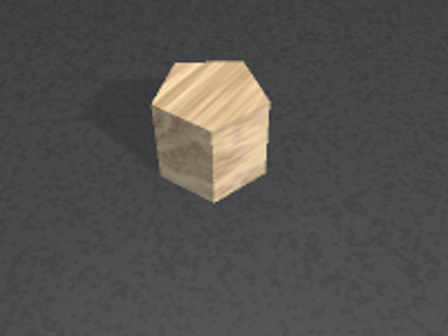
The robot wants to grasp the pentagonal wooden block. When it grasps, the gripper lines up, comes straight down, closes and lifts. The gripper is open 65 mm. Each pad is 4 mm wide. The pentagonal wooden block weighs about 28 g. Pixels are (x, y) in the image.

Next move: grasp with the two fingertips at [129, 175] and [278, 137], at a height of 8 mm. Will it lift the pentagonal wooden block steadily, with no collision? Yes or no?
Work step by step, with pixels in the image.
Way in: clear.
The fingers overlap it by 29 mm from their tips.
Width at the pads: 40 mm
Once gripped, the pads press on it about 5° from head-on.
Weight: about 28 g
Center of mass: [211, 129], 4 mm horizontally from the middle of where it's gripped
The pads can hold that.
Answer: Yes
